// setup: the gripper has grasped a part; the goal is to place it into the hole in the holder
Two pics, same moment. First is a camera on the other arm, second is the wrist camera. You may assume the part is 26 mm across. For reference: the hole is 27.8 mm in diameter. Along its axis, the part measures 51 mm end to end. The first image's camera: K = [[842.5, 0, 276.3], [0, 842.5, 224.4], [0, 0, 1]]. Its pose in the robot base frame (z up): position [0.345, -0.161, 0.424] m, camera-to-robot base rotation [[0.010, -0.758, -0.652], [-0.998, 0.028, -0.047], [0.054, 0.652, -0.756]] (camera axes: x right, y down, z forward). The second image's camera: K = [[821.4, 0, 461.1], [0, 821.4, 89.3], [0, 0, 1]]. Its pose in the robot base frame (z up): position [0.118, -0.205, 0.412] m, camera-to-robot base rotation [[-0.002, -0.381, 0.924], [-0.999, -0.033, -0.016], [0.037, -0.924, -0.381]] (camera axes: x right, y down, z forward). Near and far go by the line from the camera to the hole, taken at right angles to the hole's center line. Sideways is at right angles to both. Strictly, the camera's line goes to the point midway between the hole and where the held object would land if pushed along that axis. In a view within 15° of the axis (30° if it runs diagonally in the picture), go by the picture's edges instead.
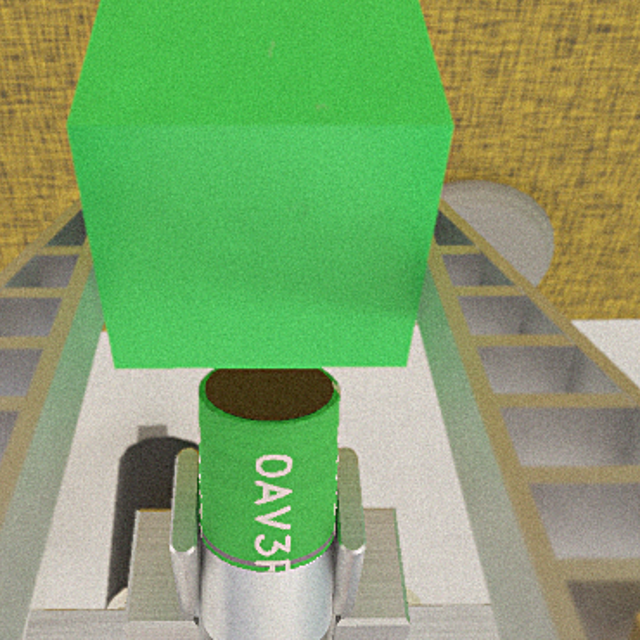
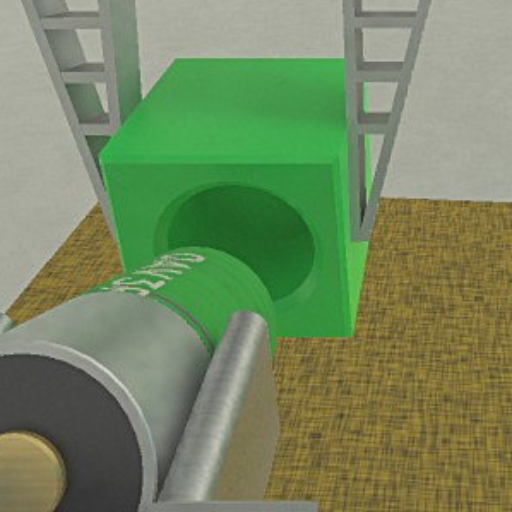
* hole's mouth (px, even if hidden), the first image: (269, 270)
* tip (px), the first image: (269, 386)
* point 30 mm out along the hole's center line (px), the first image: (268, 379)
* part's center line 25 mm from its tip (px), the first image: (267, 503)
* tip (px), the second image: (195, 329)
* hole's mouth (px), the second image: (238, 253)
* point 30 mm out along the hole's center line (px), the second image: (190, 372)
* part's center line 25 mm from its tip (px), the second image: (128, 385)
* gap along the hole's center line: 25.7 mm
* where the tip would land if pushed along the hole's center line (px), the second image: (236, 233)
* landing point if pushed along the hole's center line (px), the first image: (270, 291)

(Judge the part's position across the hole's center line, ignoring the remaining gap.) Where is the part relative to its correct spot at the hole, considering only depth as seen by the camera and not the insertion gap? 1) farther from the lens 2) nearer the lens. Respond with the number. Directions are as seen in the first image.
2

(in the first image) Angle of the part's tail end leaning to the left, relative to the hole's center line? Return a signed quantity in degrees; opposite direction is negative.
0

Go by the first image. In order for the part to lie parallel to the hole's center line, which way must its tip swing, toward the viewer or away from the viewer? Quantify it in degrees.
toward, 26°

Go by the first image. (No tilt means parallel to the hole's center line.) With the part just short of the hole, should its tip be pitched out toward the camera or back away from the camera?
Out toward the camera

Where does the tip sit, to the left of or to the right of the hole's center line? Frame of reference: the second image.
left

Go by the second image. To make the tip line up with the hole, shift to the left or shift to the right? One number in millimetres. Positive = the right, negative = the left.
1.9
